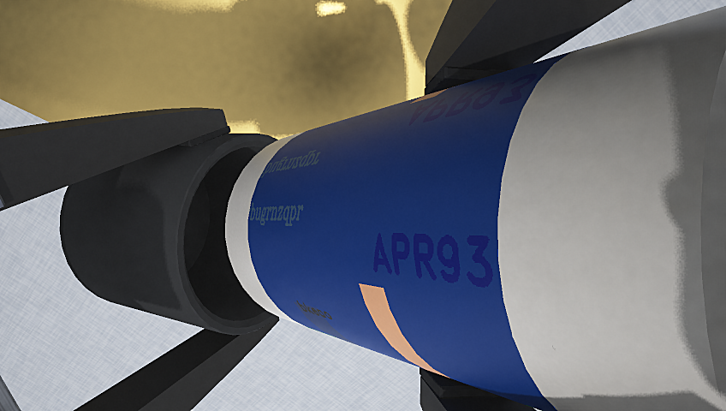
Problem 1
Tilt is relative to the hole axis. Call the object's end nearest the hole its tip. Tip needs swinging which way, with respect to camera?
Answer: Toward the camera.
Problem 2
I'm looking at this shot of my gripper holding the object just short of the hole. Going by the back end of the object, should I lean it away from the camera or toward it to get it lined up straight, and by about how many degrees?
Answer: Away from the camera, 25.5°
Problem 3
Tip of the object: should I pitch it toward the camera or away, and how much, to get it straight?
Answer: Toward, 25.5°
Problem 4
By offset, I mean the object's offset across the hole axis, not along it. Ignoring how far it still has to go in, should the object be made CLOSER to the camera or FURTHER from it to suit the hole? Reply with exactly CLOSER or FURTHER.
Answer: FURTHER
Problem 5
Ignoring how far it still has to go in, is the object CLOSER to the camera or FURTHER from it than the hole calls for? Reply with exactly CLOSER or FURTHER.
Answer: CLOSER
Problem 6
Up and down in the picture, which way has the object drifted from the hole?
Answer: Up
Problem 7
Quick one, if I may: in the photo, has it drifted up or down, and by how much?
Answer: Up, 5 mm
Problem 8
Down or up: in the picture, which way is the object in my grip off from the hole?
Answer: up
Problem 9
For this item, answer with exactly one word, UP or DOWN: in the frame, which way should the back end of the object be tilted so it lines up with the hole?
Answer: DOWN
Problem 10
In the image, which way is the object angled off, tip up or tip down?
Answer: Tip down
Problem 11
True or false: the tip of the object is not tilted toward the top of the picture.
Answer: True
